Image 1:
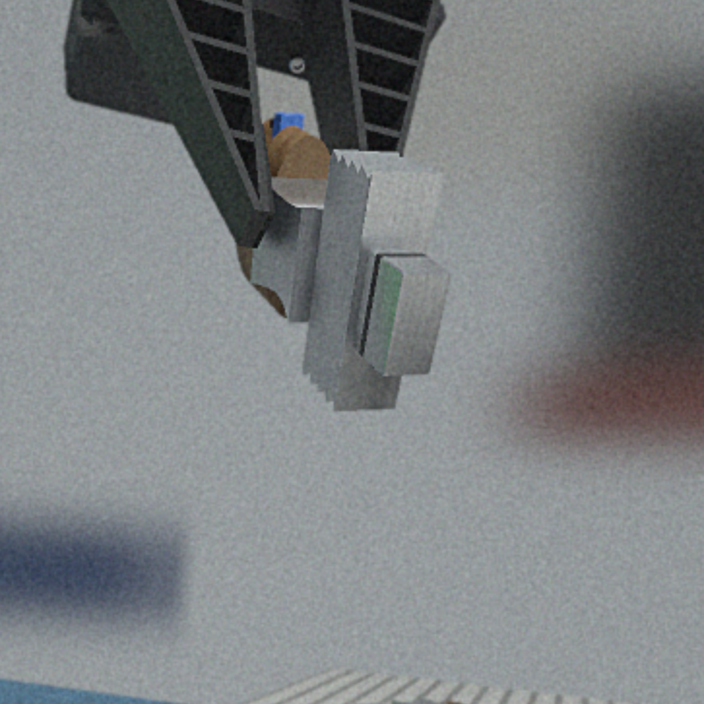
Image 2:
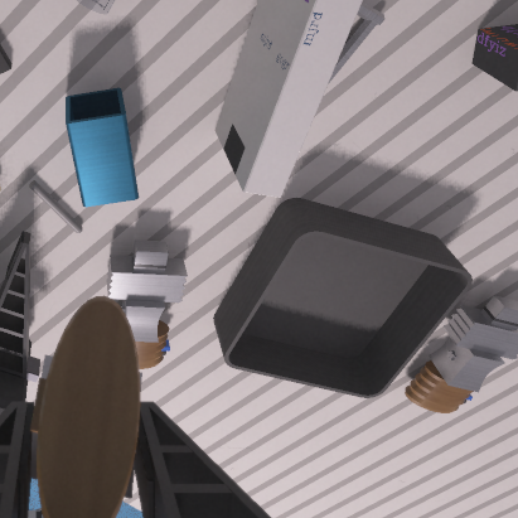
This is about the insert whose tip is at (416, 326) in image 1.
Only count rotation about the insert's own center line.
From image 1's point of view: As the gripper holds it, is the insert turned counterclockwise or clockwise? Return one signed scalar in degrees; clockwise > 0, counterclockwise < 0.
-9
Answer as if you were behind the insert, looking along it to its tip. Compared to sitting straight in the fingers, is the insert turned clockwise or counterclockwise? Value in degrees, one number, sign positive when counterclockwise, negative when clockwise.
-9
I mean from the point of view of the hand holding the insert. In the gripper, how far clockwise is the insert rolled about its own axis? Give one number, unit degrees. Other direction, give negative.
9
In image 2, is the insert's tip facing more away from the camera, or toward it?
away
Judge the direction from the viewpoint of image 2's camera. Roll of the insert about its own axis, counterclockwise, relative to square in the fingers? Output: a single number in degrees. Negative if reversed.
-9
